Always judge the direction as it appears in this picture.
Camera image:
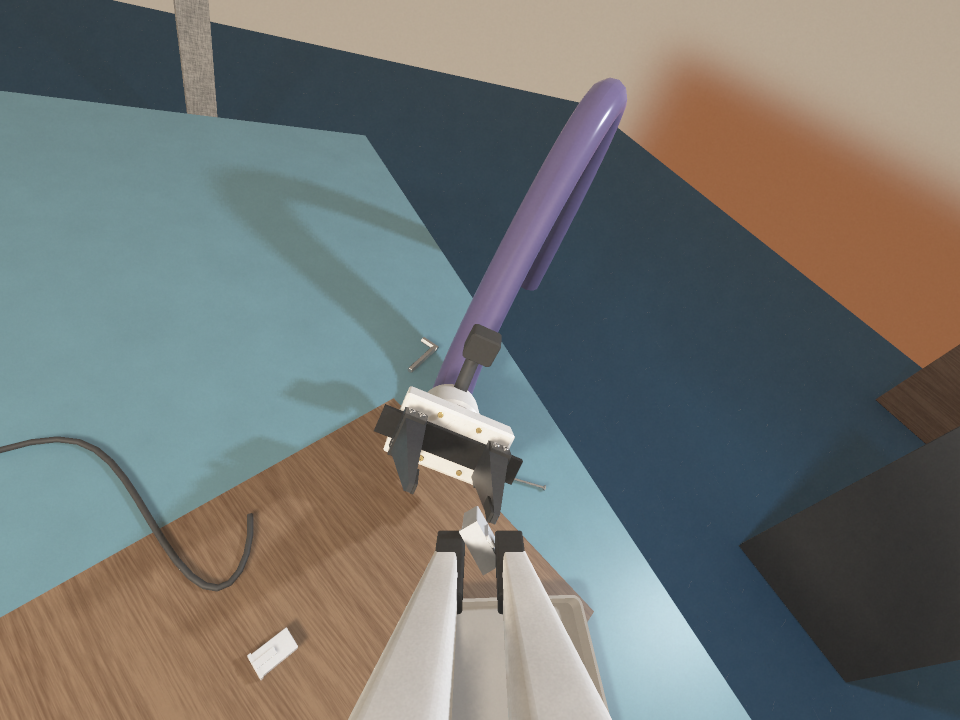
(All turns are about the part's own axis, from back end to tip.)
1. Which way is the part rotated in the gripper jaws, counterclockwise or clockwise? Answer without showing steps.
Counterclockwise
